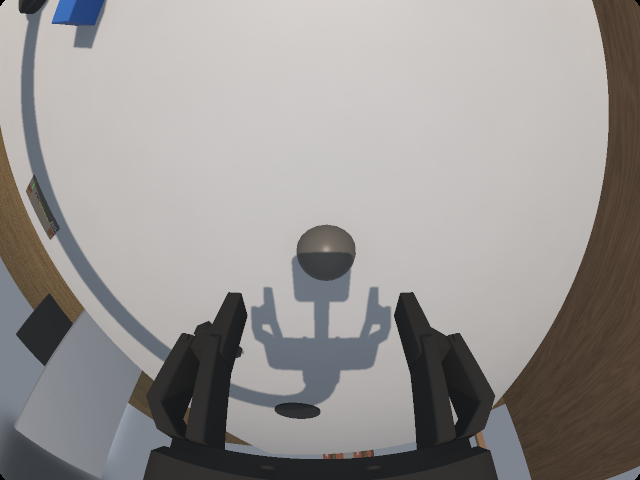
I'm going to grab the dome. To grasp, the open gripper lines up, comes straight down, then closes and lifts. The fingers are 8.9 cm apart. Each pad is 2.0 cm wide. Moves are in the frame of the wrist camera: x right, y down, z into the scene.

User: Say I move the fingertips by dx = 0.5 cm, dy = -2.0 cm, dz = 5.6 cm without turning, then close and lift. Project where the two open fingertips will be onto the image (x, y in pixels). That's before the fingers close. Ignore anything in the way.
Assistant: (271, 262) and (383, 262)

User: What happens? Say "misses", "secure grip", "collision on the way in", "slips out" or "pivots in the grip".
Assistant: slips out

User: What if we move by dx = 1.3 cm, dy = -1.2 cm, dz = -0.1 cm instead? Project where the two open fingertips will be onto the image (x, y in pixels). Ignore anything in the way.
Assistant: (265, 285) and (418, 284)

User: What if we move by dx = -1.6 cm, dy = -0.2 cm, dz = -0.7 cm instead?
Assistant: (215, 302) and (372, 305)

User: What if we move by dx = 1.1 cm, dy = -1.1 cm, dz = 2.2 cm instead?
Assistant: (269, 281) and (403, 280)

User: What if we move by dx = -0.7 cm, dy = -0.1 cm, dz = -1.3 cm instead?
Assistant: (226, 307) and (391, 309)

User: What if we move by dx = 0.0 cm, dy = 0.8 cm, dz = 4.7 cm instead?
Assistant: (262, 299) and (378, 299)

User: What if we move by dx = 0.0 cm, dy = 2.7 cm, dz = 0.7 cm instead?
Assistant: (250, 342) and (390, 342)

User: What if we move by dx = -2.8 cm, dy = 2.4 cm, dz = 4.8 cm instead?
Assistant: (231, 316) and (342, 320)

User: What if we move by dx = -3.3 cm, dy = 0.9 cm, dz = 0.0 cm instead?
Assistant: (196, 314) and (340, 321)
